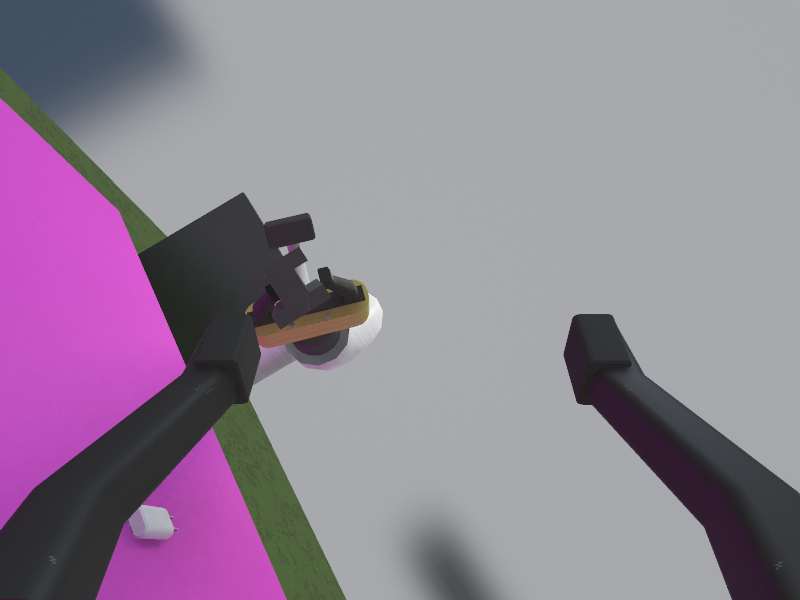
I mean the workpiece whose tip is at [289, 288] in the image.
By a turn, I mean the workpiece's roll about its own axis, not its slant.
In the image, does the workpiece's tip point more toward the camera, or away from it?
Toward
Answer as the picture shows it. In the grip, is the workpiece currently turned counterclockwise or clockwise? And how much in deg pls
18° counterclockwise
